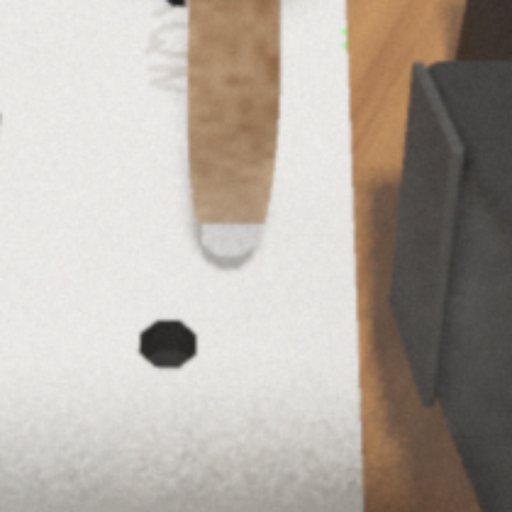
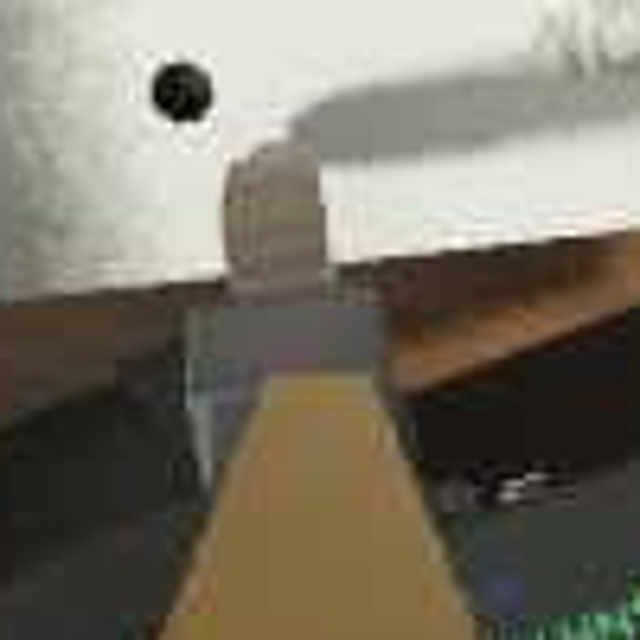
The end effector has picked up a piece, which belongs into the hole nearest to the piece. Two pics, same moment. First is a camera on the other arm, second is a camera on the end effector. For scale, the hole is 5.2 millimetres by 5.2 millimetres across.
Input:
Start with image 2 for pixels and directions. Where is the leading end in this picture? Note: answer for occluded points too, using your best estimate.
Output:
x=273, y=167
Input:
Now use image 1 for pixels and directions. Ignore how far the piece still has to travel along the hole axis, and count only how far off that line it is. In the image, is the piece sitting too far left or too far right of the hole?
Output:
Right
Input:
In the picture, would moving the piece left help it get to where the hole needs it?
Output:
Yes
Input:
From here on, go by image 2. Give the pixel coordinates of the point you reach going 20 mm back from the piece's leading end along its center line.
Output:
x=280, y=254
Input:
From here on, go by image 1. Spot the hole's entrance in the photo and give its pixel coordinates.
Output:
x=168, y=343
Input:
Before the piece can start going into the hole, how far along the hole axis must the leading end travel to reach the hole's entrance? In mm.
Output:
7 mm
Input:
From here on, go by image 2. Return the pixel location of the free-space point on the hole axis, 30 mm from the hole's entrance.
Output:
x=153, y=221
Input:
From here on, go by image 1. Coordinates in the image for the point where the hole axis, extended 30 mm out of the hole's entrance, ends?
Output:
x=166, y=126
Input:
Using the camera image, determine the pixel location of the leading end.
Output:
x=229, y=236
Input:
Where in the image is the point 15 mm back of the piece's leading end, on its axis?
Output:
x=231, y=119
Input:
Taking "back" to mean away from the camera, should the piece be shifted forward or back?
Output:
forward
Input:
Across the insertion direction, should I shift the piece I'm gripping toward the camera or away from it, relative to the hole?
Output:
I should shift it toward the camera.
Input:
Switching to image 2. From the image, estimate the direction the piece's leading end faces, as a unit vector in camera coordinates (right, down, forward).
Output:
[-0.05, -0.47, 0.88]
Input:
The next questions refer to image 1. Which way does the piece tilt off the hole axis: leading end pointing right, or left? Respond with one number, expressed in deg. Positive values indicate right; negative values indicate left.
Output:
+0.7
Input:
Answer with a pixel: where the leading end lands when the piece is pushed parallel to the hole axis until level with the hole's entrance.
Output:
x=227, y=279
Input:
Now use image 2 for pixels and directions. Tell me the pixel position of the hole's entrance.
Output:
x=181, y=92
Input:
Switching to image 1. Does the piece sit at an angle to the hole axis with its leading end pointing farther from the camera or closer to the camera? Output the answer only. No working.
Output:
Closer
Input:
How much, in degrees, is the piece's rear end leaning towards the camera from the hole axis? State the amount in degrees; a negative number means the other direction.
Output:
-3.3
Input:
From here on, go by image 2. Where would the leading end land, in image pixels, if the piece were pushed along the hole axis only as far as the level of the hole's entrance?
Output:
x=275, y=141
